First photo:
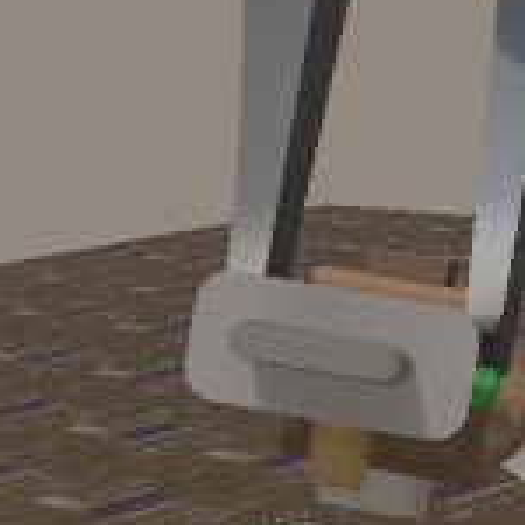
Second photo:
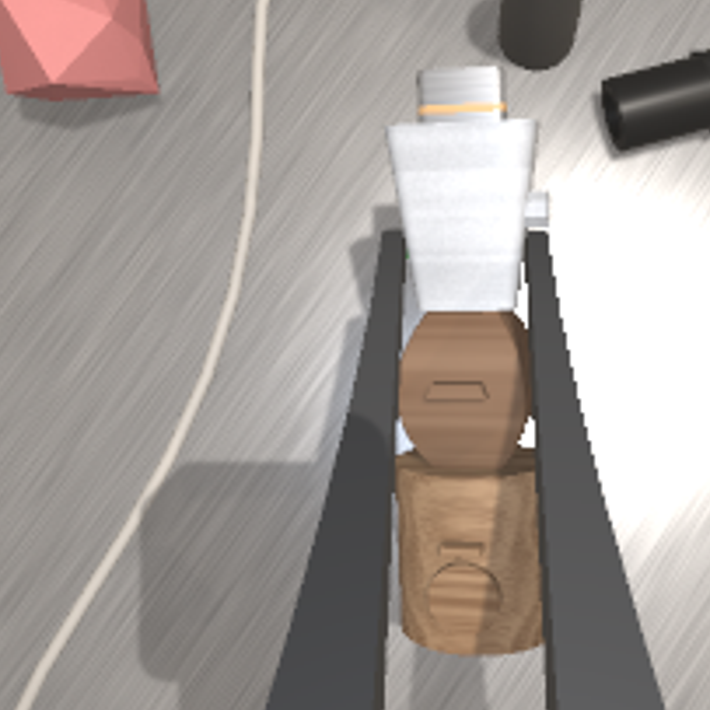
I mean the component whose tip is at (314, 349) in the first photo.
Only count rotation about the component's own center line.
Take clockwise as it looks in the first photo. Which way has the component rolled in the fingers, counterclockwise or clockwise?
clockwise

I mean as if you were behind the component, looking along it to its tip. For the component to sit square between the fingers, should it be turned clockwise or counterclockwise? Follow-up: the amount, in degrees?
11 degrees clockwise

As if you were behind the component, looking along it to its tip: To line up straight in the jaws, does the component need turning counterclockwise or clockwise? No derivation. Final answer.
clockwise
